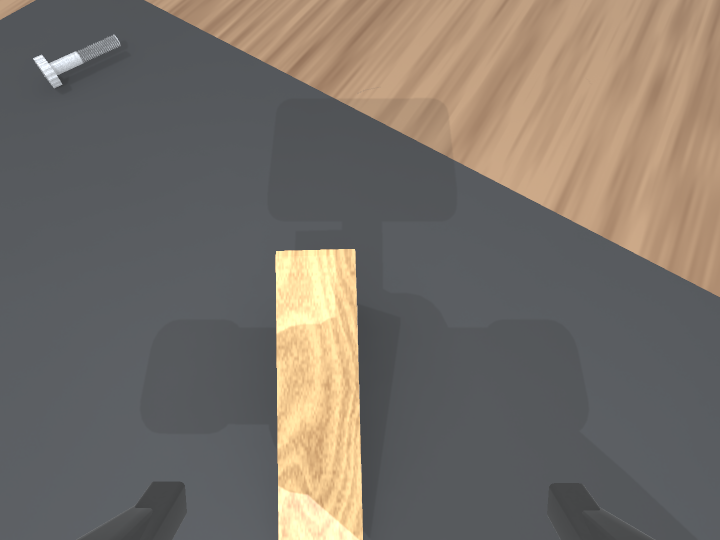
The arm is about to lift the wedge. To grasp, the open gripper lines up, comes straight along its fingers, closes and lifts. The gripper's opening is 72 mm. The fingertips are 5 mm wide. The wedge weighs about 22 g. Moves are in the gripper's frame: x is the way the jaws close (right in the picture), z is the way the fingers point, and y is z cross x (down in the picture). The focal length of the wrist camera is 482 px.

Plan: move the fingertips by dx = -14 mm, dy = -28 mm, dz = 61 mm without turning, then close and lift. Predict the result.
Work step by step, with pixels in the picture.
Open fingertips: [207, 292] and [436, 292]
Their height above the table: 22 mm
Way in: clear.
The fingers overlap it by 13 mm from their tips.
Width at the pads: 23 mm
Once gripped, the pads press on it head-on.
Weight: about 22 g
Center of mass: [320, 367]
The pads can hold that.
Answer: It's held firmly, and lifts cleanly.

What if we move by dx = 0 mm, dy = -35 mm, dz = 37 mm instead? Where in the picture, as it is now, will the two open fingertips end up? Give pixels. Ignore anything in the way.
[229, 288] and [503, 287]

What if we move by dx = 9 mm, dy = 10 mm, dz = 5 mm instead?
[238, 525] and [576, 527]

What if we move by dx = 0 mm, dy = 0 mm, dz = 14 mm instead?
[208, 459] and [524, 460]

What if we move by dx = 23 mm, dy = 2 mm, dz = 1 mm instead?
[301, 504] and [658, 506]

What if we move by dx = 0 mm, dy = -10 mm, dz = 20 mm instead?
[214, 406] and [519, 406]
